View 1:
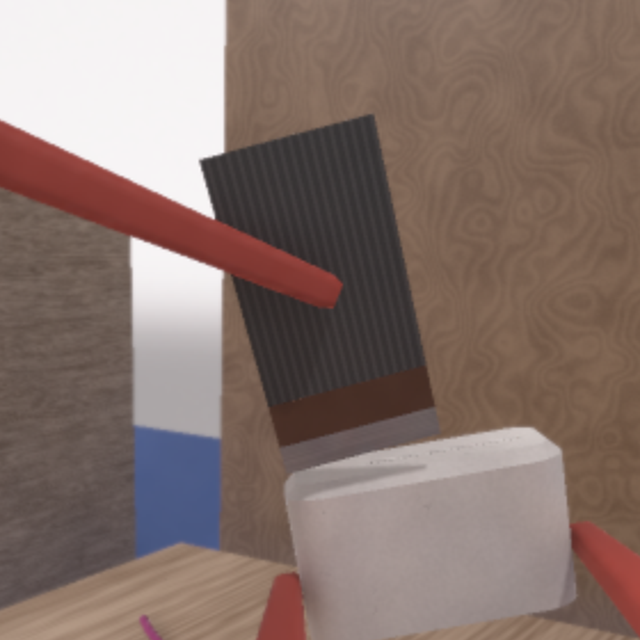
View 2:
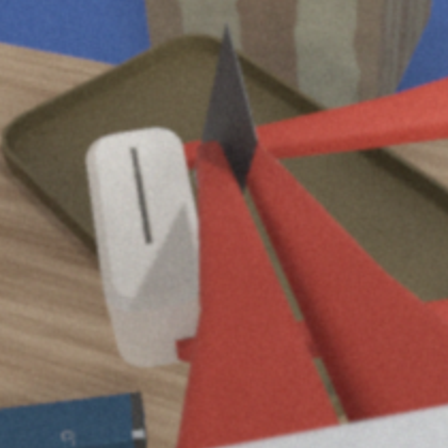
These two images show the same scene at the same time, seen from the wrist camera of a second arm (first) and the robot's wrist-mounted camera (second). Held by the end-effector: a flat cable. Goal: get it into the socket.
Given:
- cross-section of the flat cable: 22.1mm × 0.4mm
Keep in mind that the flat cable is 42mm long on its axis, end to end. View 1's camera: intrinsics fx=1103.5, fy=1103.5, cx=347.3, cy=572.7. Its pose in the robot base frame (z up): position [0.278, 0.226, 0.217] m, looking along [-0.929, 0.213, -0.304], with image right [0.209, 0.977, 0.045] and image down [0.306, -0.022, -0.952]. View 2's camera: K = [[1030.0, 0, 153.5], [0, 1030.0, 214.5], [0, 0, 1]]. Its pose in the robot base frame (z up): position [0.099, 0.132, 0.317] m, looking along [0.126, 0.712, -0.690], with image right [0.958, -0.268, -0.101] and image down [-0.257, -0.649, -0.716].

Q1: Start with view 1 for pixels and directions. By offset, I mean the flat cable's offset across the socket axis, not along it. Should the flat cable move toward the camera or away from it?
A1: away
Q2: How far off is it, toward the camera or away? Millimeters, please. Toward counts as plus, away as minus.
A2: +11.6 mm
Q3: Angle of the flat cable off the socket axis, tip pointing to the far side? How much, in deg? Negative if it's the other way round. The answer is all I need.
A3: 9.2
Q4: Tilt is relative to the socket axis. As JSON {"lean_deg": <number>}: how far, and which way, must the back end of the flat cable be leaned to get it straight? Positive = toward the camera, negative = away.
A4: {"lean_deg": -9.2}
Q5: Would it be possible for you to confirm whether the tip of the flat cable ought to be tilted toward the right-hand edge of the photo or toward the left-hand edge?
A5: It ought to be tilted toward the left-hand edge.
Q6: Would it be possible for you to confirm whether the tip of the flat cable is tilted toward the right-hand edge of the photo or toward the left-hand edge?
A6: It is tilted toward the right-hand edge.
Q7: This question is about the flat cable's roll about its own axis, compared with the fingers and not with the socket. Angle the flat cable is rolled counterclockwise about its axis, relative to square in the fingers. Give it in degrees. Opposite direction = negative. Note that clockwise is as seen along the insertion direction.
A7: -0.1
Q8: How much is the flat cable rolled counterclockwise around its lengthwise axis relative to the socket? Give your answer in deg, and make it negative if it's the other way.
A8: 1.2
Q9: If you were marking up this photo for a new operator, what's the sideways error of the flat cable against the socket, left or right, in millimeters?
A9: Left, 11.2 mm
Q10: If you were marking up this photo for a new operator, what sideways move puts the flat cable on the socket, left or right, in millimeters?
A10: Right, 11.2 mm
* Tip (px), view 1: [363, 453]
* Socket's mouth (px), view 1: [441, 450]
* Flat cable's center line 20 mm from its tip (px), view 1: [329, 313]
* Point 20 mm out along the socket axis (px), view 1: [423, 314]
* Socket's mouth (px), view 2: [140, 193]
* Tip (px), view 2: [206, 224]
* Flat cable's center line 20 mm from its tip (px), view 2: [221, 163]
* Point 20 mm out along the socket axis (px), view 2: [129, 126]
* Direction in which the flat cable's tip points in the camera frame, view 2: [-0.08, 0.51, 0.86]
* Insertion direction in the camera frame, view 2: [0.09, 0.56, 0.82]
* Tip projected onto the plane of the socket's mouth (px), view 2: [206, 236]
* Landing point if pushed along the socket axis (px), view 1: [367, 479]
